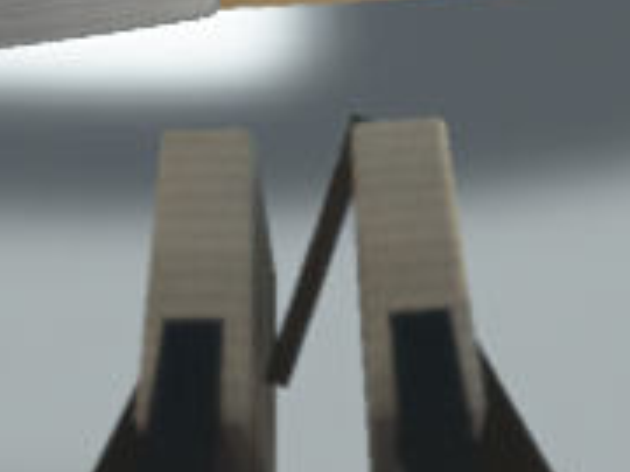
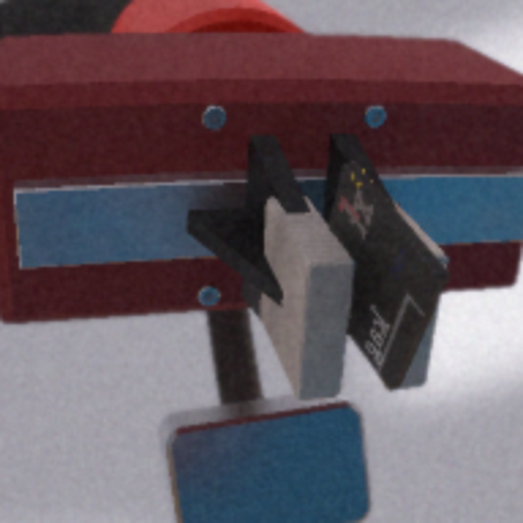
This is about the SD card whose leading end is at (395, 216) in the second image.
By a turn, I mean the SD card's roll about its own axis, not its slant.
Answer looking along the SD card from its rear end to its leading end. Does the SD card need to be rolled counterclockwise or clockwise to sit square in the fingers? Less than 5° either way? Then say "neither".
counterclockwise
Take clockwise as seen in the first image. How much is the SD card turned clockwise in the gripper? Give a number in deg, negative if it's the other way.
+19.9
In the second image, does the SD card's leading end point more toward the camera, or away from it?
toward
